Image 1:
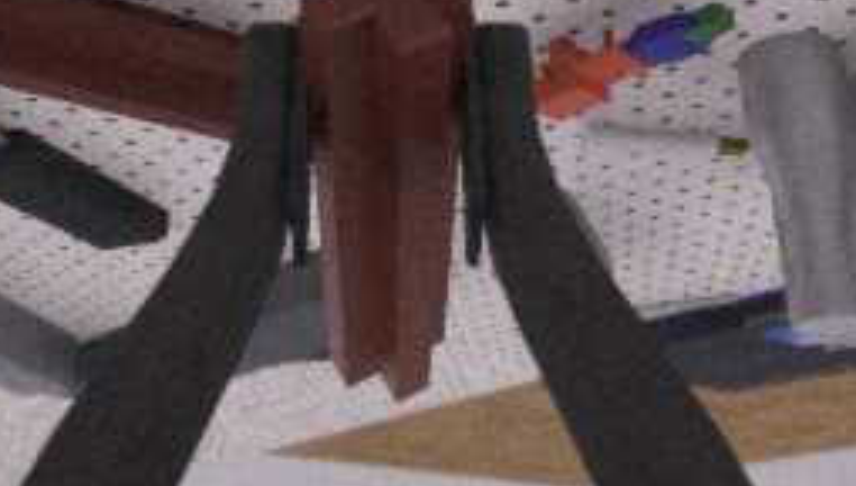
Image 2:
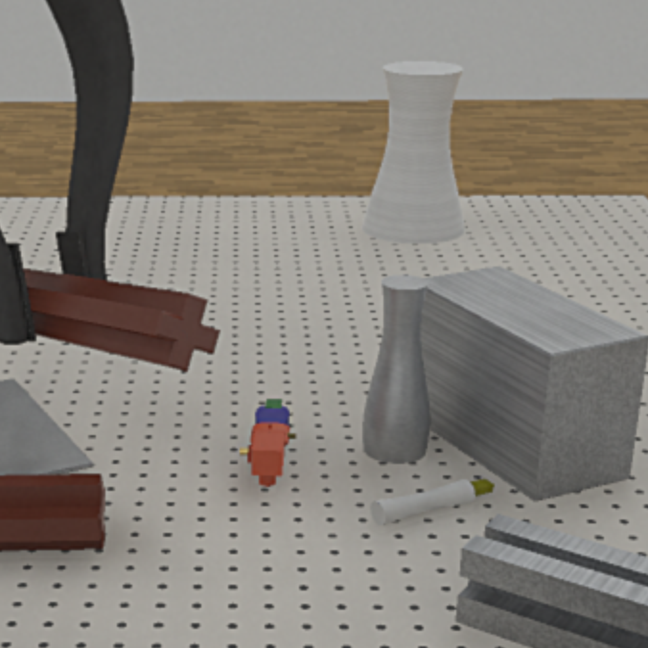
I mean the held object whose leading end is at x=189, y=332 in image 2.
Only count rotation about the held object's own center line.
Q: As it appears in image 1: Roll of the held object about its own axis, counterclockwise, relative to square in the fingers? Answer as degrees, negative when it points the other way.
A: 27
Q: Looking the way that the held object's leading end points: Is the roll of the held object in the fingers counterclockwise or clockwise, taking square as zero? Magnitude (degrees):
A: counterclockwise, 27 degrees
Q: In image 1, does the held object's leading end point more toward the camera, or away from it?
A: away
